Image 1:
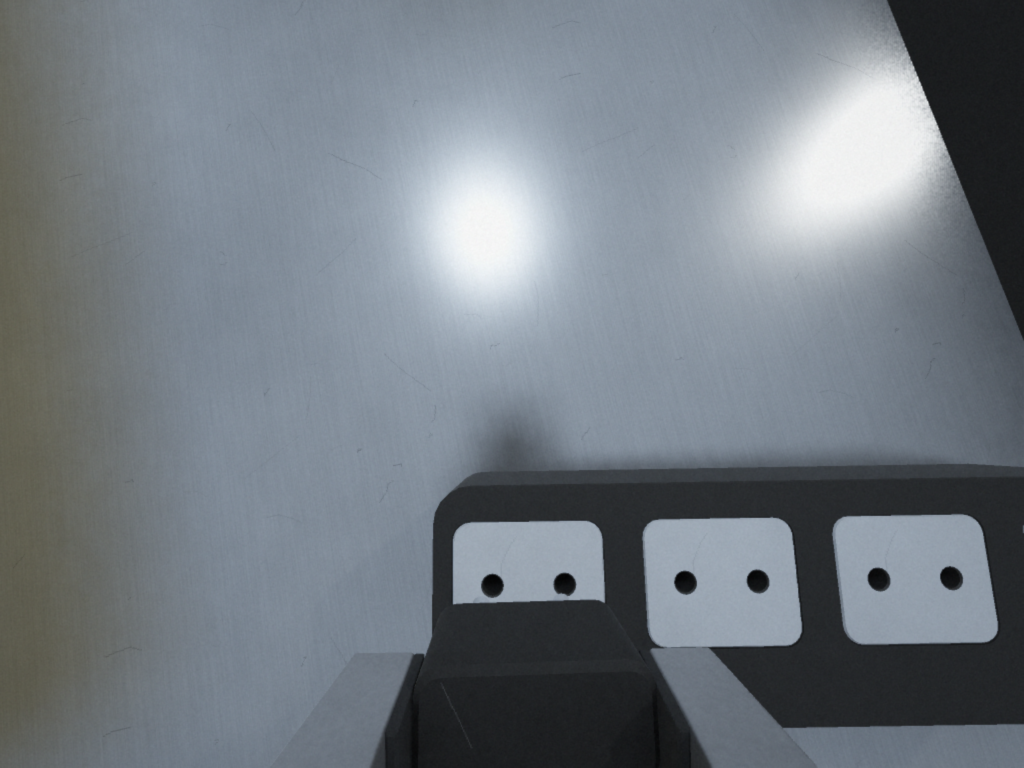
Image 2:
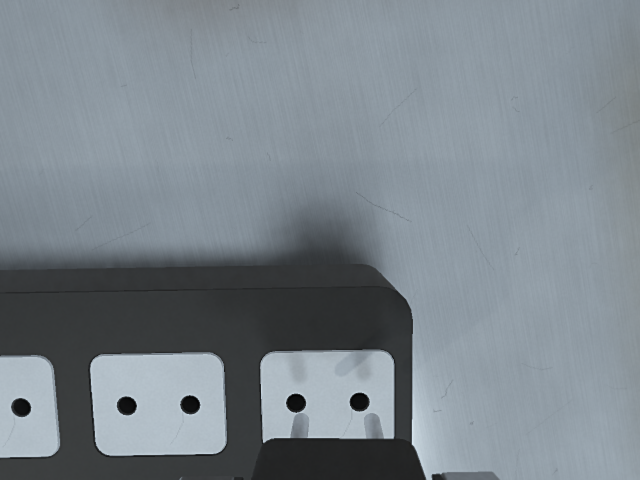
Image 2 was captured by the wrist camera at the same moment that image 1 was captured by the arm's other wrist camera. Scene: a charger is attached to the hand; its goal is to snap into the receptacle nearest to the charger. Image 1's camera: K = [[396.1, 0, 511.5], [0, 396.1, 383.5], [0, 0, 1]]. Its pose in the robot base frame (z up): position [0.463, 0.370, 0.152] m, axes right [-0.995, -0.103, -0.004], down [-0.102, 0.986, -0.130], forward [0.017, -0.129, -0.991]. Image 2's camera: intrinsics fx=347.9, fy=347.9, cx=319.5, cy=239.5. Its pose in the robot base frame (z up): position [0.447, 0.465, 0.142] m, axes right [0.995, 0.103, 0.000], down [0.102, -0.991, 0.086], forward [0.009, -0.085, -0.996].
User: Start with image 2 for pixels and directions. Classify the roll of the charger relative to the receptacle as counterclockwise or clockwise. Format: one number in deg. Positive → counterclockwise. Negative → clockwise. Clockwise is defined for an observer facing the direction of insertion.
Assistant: 0

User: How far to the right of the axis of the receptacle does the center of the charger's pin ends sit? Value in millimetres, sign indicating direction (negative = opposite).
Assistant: 2.1

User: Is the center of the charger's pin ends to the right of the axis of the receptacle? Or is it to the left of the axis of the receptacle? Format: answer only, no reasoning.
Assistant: right

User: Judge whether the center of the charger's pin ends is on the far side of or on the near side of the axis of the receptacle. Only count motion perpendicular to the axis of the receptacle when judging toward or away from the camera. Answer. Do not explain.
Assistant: near side

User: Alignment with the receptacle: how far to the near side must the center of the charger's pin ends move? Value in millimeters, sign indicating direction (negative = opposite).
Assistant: -0.6
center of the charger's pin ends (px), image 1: [521, 603]
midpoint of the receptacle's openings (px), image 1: [528, 585]
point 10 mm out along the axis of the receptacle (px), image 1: [530, 600]
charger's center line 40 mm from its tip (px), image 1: [536, 725]
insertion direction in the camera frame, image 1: [0.00, 0.13, 0.99]
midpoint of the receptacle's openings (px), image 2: [327, 402]
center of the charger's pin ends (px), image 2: [336, 419]
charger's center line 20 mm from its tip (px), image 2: [337, 475]
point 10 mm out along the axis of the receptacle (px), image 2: [328, 423]
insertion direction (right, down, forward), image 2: [0.00, -0.09, 1.00]
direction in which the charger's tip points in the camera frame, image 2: [0.03, -0.09, 1.00]
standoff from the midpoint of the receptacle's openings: 9.7 mm
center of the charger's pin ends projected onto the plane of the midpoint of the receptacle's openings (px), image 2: [334, 400]
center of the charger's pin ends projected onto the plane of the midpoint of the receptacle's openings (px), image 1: [520, 588]
